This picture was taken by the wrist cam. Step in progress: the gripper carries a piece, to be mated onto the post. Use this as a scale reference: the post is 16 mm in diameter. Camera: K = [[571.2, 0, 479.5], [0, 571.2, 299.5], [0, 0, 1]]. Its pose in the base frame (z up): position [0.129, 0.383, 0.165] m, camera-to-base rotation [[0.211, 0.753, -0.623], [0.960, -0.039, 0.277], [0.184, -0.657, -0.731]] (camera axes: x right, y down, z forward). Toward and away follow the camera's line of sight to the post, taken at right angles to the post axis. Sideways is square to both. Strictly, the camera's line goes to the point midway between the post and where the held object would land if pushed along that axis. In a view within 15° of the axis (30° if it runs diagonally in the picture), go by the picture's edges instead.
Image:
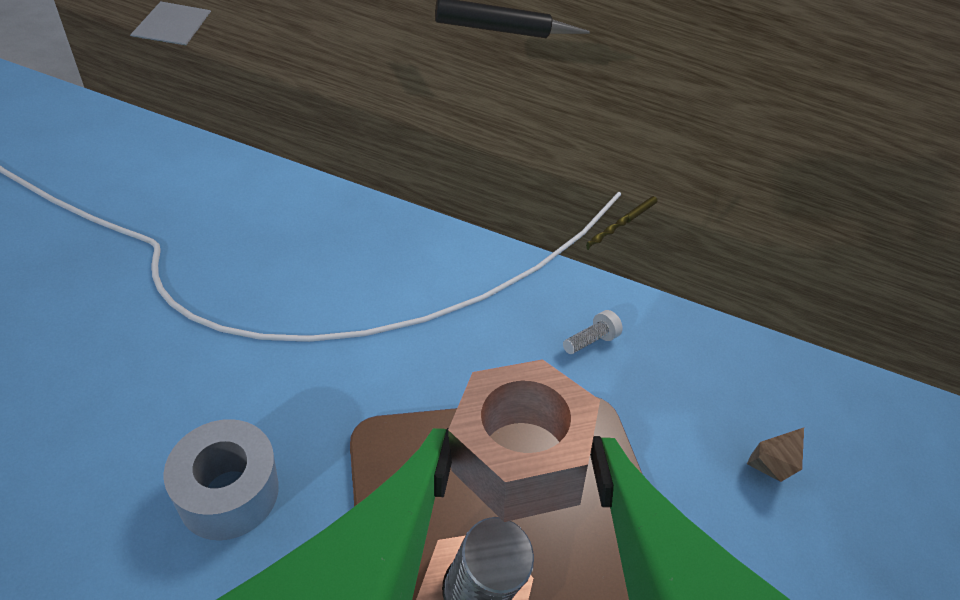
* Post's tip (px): (498, 552)
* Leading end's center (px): (523, 456)
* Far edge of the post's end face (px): (514, 524)
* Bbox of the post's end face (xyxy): [464, 518, 532, 590]
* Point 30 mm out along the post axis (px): (535, 494)
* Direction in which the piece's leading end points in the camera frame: [0.01, 0.76, 0.65]
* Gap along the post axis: 17.6 mm
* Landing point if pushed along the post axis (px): (504, 492)
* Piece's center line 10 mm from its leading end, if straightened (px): (535, 432)
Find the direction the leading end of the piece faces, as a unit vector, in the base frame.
[0.17, 0.16, -0.97]
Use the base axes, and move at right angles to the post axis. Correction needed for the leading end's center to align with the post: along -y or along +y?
-y
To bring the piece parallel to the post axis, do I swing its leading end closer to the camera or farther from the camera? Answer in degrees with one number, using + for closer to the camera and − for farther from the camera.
-1
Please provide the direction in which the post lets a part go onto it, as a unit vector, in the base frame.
[0.00, 0.00, -1.00]
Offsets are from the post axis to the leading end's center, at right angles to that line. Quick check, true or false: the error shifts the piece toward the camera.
False
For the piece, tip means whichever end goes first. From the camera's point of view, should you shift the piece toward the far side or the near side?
The near side
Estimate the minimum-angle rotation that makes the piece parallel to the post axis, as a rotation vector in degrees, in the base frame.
[-9, 10, 0]
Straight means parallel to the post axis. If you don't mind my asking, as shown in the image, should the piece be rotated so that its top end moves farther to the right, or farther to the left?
Its top end should move 14° farther to the right.
